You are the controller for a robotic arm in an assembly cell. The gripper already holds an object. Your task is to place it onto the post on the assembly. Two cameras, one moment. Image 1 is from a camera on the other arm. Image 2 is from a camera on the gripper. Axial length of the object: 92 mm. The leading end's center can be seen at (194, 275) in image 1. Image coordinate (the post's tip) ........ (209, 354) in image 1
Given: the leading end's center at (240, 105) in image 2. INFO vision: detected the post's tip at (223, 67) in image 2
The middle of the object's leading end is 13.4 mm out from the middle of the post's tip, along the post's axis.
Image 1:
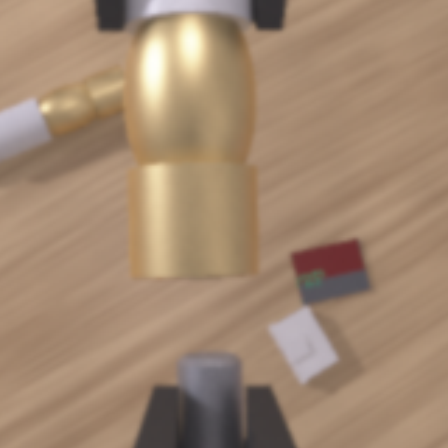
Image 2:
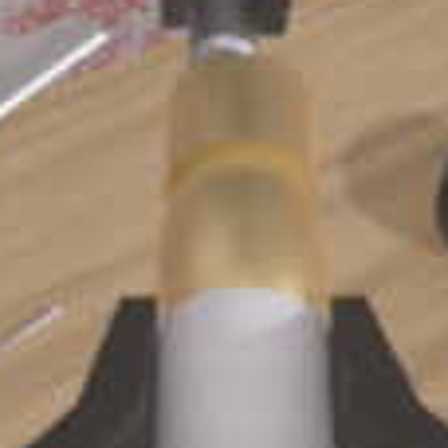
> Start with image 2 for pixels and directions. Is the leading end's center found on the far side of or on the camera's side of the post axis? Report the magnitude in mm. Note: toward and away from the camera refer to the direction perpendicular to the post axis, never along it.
camera's side, 5 mm

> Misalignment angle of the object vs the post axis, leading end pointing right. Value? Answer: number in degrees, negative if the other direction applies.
0.0

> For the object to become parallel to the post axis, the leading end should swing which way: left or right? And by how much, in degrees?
0.0°

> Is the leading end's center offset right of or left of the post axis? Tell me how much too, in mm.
right, 2 mm

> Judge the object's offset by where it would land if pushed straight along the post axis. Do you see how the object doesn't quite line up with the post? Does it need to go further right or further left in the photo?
It needs to go further left.
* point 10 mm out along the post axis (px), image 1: (207, 294)
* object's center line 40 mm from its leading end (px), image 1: (188, 26)
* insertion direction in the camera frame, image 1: [0.03, 0.99, 0.11]
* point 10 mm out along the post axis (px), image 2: (223, 113)
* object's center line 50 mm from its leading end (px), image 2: (244, 411)
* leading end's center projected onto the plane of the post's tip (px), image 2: (239, 43)
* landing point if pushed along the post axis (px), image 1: (197, 359)

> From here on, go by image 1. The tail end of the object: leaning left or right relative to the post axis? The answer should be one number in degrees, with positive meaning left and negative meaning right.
0.0

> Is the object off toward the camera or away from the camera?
toward the camera

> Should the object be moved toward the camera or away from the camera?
away from the camera

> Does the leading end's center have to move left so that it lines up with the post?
no

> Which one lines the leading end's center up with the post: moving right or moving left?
right
